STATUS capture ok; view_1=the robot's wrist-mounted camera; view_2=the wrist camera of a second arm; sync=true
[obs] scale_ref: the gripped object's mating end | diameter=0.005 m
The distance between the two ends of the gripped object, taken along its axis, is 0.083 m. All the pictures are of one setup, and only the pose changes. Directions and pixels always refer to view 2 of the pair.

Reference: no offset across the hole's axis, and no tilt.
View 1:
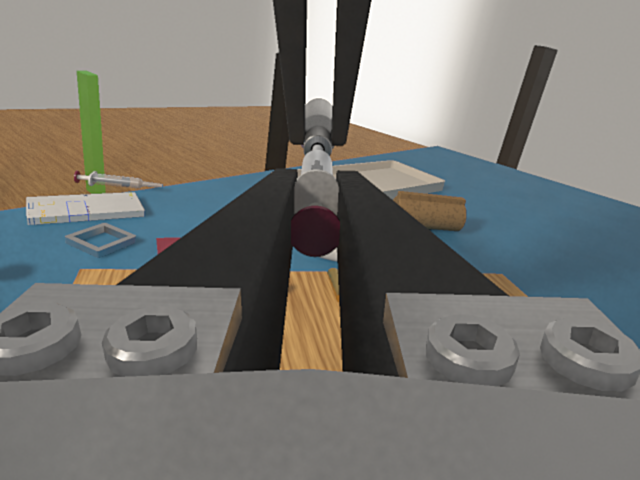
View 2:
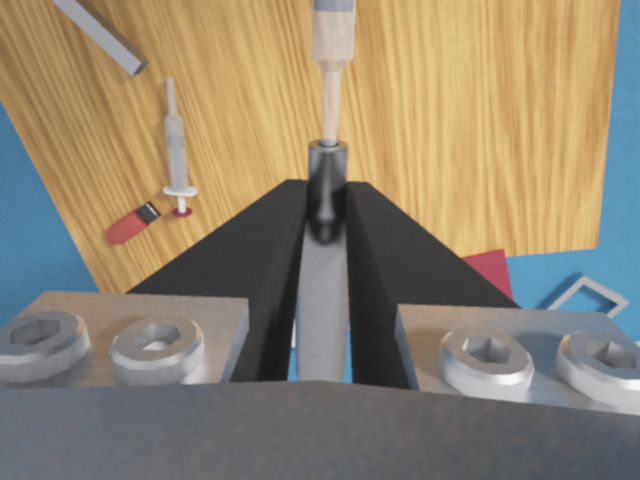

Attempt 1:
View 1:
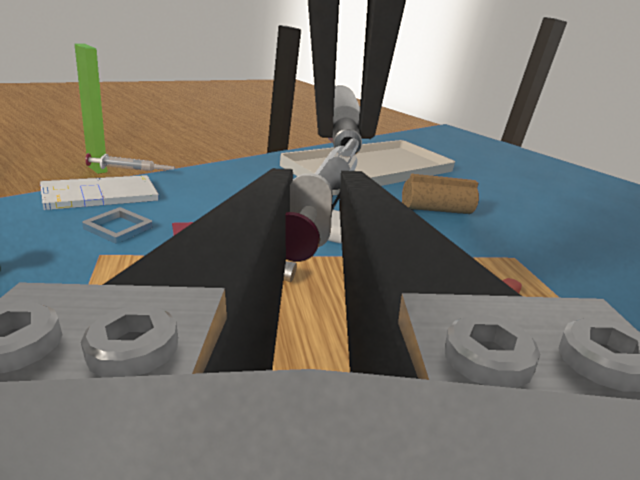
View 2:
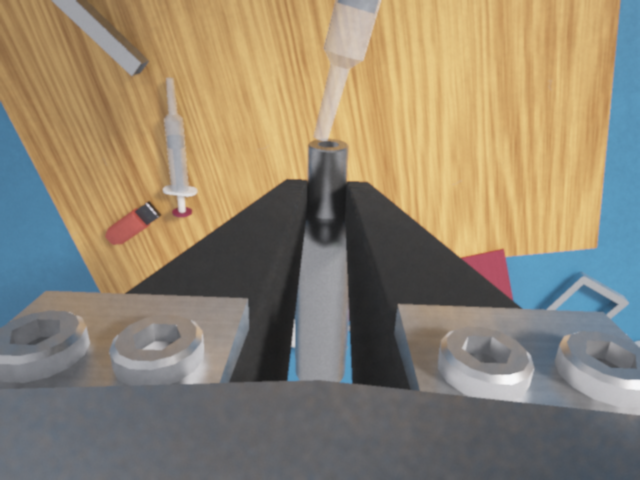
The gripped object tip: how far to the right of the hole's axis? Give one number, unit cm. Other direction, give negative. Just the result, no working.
-0.2
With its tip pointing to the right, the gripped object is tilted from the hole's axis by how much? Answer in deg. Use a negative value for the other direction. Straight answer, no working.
-14
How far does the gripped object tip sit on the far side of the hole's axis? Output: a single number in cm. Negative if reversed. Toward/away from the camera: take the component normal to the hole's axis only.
-0.1
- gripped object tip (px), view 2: (320, 138)
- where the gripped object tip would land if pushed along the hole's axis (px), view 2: (320, 144)

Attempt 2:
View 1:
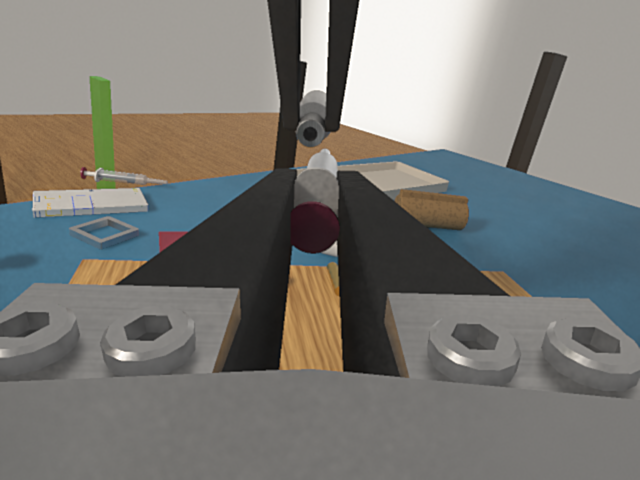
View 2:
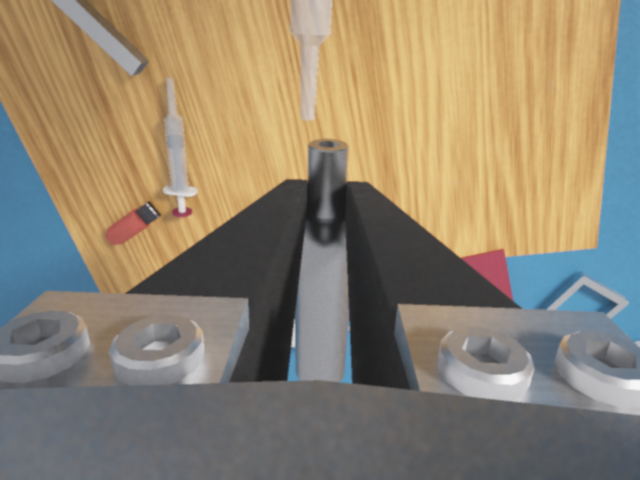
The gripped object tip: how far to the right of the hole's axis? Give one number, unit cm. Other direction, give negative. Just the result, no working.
-0.6
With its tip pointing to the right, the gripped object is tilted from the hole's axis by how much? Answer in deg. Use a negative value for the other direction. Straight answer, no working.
-1
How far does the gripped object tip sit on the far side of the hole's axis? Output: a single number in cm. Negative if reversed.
0.7
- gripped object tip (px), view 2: (307, 118)
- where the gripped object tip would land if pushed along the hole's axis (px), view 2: (307, 136)

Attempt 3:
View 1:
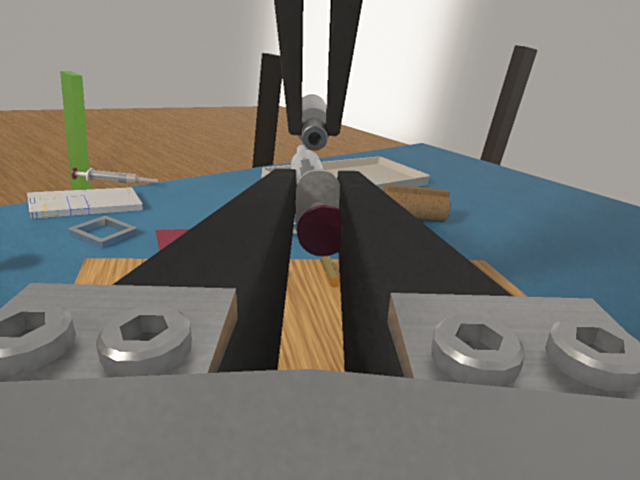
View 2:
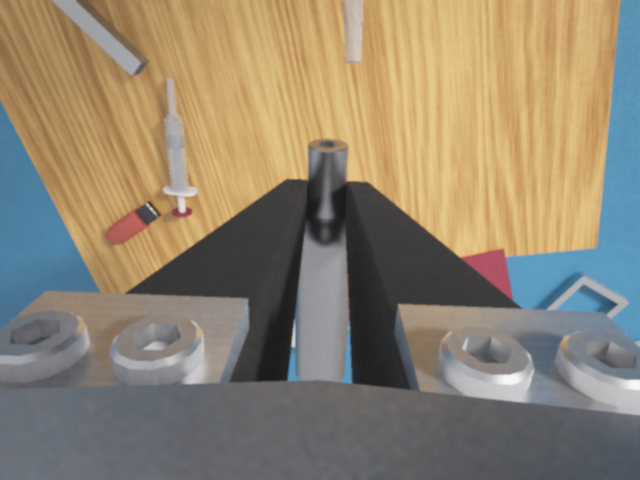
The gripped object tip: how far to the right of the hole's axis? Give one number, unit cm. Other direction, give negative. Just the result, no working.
0.6
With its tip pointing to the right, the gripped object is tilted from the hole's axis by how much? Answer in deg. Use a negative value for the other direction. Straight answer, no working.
4
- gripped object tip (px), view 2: (353, 62)
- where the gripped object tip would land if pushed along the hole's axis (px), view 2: (348, 144)

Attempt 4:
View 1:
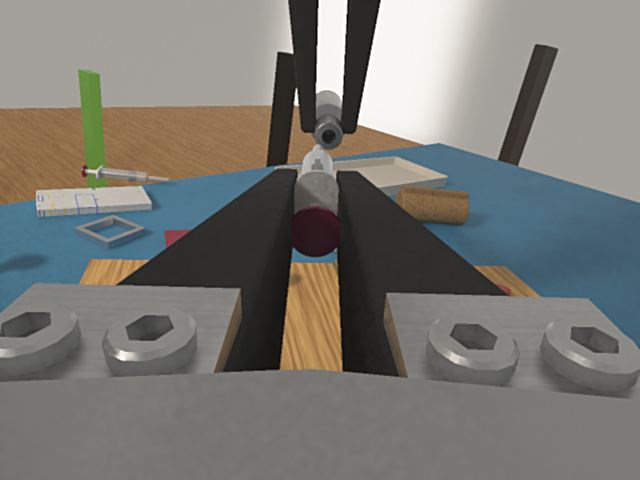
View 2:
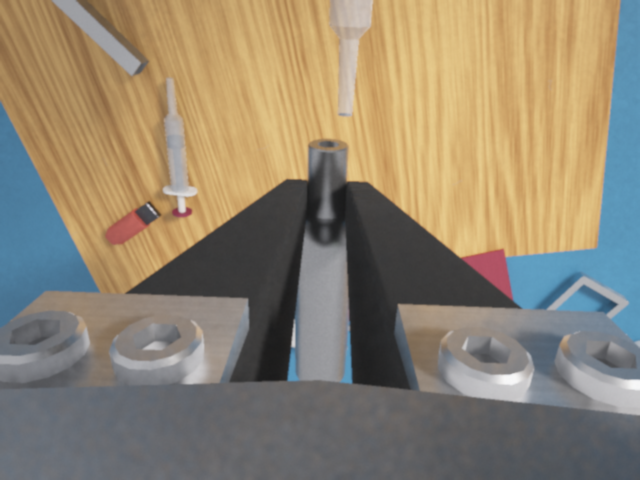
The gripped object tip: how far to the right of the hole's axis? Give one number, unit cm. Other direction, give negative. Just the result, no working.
0.4
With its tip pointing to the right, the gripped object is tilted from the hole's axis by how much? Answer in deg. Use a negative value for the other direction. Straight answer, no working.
0
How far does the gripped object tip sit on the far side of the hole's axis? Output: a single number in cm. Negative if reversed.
0.4
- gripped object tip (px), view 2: (344, 114)
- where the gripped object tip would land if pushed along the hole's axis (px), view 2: (343, 140)

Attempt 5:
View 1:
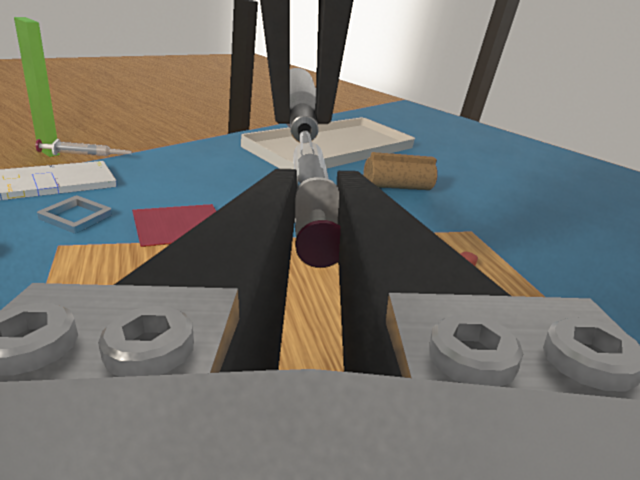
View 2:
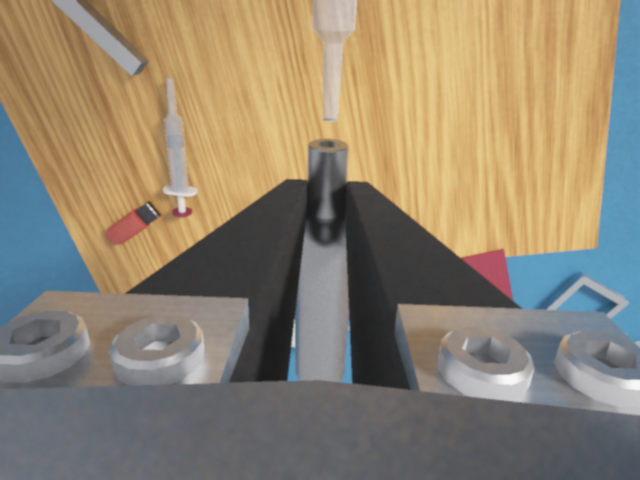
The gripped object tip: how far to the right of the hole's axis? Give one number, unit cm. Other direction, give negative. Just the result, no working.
0.0
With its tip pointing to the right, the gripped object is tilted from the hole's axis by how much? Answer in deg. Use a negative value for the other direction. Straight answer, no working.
0
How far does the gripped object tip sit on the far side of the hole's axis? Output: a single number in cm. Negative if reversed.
0.0
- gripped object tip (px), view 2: (329, 119)
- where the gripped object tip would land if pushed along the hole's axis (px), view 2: (329, 143)
